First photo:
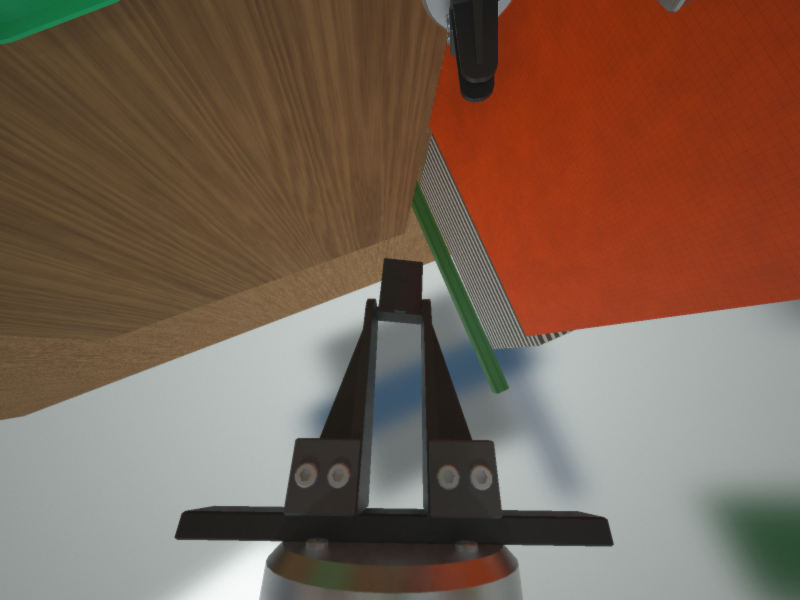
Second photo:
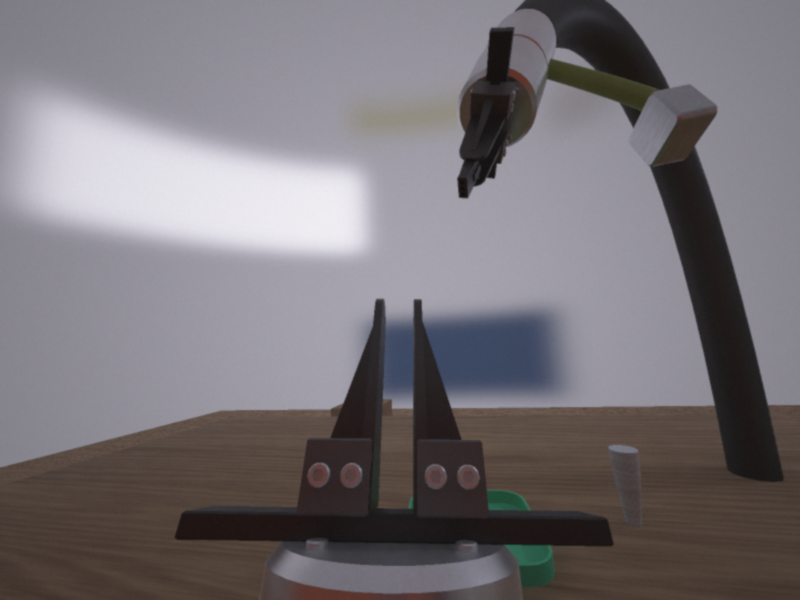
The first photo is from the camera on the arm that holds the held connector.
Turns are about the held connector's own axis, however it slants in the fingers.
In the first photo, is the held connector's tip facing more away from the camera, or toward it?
Away
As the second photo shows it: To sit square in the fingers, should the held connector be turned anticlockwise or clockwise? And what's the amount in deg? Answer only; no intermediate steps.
Clockwise, 6 degrees
